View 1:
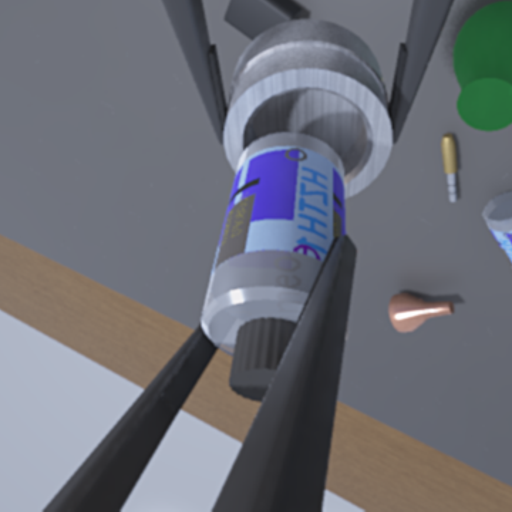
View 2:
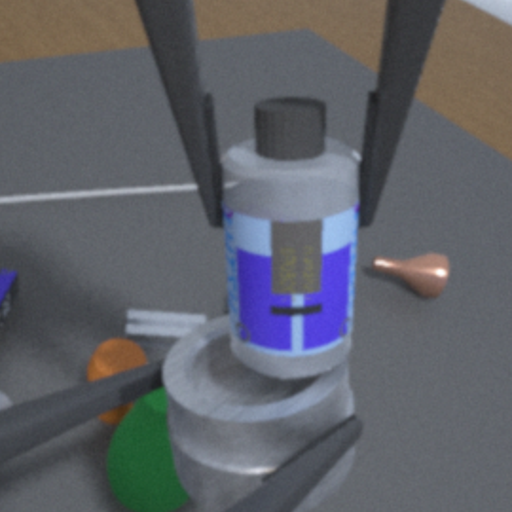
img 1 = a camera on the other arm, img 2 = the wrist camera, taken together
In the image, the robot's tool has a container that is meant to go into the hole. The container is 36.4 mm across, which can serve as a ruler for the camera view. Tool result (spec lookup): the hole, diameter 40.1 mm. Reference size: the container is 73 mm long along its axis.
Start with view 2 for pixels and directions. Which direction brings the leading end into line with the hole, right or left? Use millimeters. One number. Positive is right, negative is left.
-11

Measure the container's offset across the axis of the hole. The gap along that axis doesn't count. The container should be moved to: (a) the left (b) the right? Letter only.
a

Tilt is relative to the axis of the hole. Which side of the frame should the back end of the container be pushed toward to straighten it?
Left

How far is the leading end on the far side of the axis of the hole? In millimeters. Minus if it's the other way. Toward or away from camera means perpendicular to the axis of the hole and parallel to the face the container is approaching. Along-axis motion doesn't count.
3

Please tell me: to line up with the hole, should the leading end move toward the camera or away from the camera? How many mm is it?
3 mm toward
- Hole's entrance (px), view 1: (307, 145)
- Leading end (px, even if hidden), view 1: (291, 171)
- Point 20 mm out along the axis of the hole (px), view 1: (307, 184)
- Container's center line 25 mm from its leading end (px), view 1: (285, 225)
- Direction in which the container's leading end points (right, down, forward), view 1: [0.06, -0.66, 0.75]
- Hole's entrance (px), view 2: (255, 358)
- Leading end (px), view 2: (290, 345)
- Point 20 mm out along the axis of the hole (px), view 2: (249, 301)
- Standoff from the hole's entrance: 1 mm
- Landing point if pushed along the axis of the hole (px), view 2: (290, 348)
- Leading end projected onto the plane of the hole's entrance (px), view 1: (291, 169)
